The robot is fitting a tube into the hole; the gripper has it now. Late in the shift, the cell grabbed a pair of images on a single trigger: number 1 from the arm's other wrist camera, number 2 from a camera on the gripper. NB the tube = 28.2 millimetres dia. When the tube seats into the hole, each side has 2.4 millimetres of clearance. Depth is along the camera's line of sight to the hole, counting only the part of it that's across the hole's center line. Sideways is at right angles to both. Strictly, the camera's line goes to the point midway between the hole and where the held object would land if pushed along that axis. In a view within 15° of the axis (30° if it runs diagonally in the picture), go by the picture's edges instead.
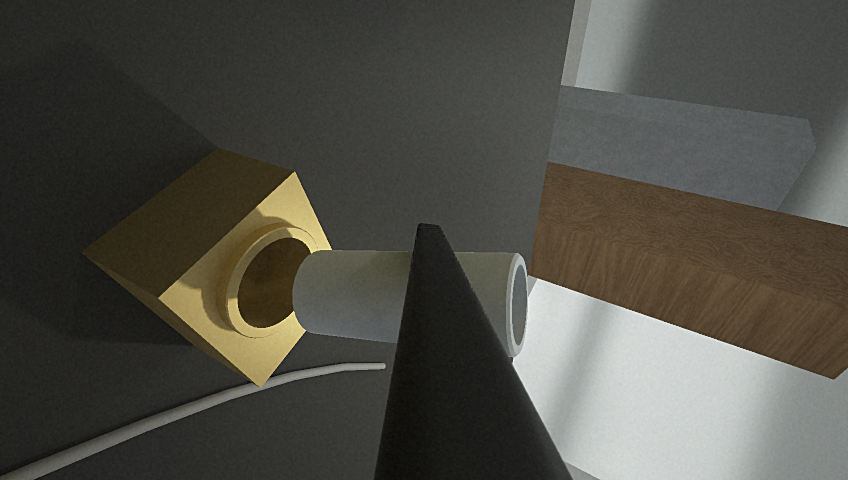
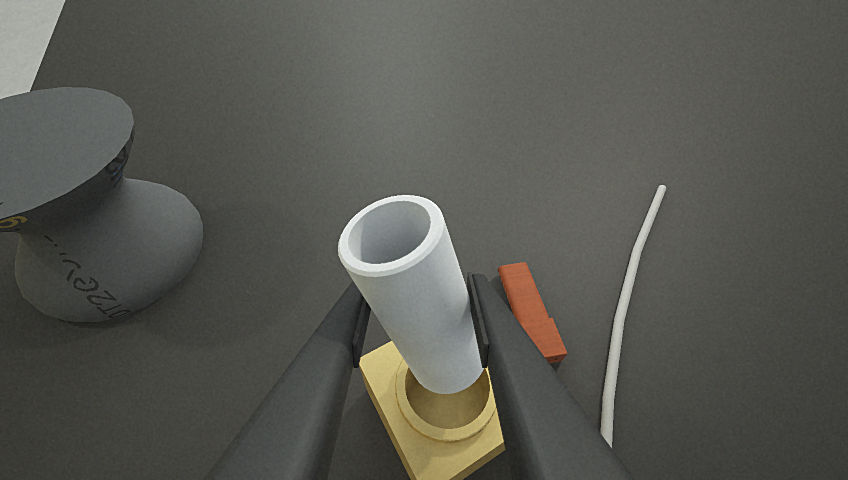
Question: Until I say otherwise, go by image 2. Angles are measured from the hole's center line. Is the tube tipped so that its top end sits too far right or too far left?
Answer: left

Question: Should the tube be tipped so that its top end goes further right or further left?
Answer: right

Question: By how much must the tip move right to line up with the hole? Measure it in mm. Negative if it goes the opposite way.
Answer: 1

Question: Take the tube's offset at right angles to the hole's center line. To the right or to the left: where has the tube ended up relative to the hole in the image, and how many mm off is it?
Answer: To the left, 1 mm

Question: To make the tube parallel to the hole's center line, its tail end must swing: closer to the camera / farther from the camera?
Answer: Closer

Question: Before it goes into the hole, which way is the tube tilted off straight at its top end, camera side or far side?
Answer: Far side

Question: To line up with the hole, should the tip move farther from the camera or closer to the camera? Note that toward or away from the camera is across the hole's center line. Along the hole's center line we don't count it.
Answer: Closer

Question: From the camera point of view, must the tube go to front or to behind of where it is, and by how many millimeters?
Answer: To front, 5 mm

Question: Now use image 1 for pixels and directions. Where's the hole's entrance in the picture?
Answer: (278, 282)

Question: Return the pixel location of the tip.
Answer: (321, 291)

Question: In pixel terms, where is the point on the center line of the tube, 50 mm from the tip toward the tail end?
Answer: (460, 300)

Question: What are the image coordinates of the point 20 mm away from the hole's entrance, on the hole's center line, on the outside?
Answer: (323, 303)

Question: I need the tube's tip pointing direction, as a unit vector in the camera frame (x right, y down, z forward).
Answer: [-0.91, 0.00, 0.40]

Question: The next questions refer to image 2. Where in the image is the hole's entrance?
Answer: (447, 383)

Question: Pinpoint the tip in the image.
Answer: (448, 356)

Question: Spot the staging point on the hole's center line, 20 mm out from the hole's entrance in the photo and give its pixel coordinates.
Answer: (450, 364)

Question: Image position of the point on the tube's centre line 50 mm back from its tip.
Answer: (408, 271)

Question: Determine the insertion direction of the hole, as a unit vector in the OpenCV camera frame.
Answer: [-0.01, 0.61, 0.79]

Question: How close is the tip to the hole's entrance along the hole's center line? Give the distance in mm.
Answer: 15 mm

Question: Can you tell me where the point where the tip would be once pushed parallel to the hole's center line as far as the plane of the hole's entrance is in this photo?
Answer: (446, 370)

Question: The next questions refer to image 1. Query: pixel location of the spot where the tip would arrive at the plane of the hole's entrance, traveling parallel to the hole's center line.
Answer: (290, 277)
